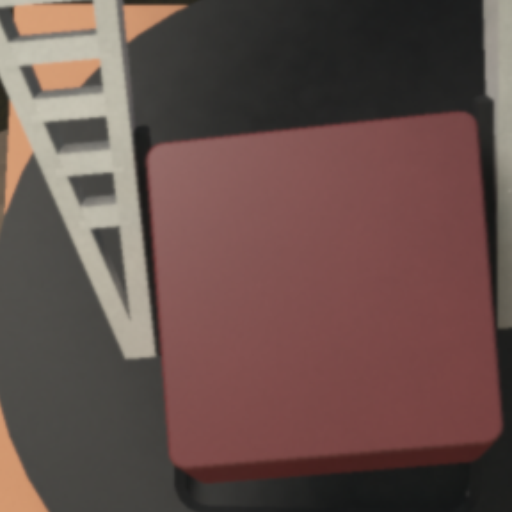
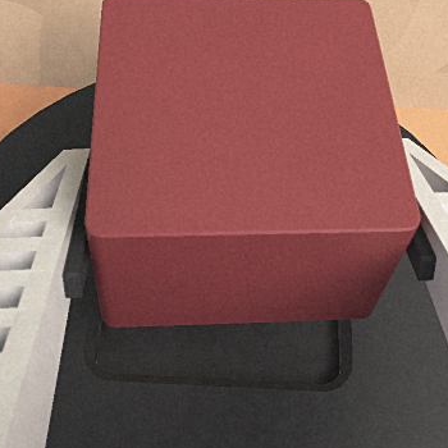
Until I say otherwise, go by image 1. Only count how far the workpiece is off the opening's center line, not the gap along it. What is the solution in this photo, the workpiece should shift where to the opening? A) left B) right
B
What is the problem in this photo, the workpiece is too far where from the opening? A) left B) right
A
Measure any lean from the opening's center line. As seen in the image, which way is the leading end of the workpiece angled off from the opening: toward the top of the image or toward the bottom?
top
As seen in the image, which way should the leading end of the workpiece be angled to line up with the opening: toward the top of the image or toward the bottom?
bottom
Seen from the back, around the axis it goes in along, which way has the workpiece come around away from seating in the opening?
Counterclockwise
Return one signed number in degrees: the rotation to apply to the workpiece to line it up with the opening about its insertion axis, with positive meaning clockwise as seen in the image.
6.0
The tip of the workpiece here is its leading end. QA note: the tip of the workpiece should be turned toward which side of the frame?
Left
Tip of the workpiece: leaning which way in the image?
Right
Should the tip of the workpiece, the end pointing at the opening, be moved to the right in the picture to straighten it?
No
